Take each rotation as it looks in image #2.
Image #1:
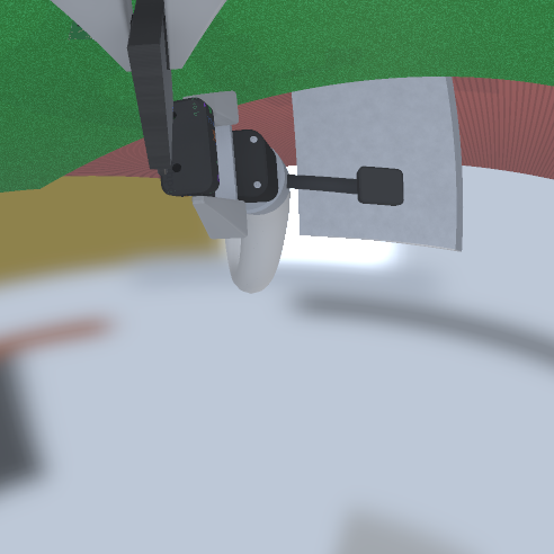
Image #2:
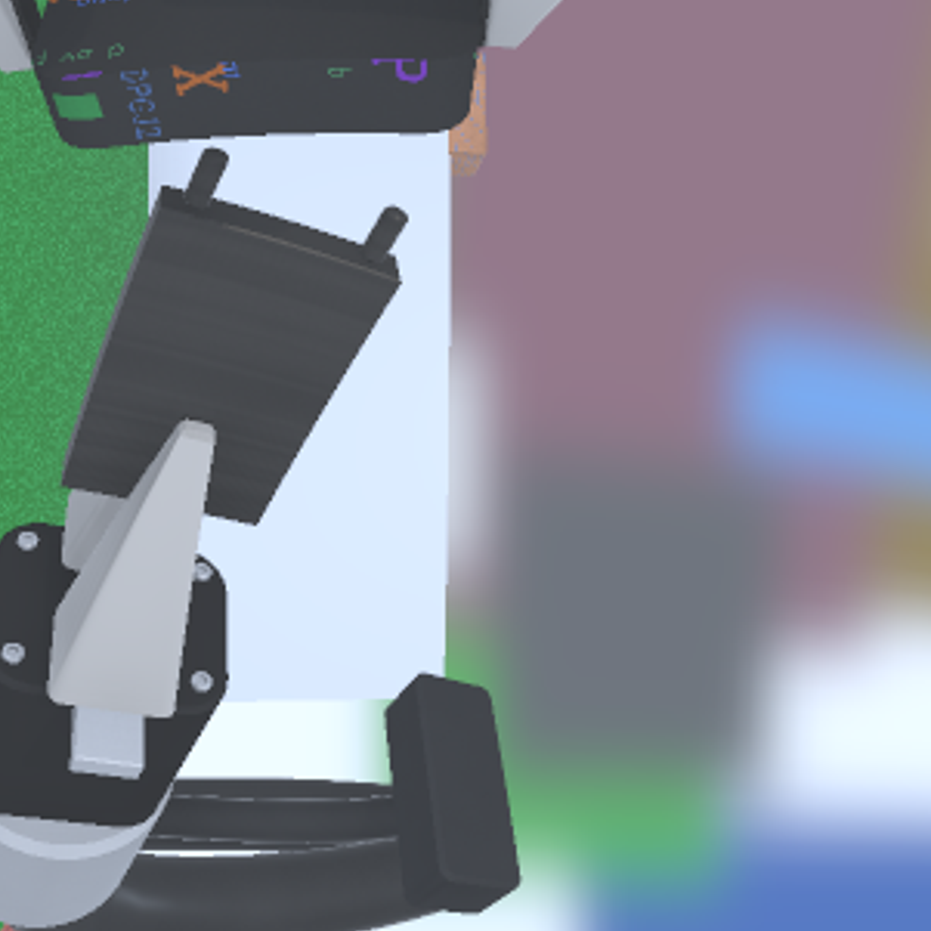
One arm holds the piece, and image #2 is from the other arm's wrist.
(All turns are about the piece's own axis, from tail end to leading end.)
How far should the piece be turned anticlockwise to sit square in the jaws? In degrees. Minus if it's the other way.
0
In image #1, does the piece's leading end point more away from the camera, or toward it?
away
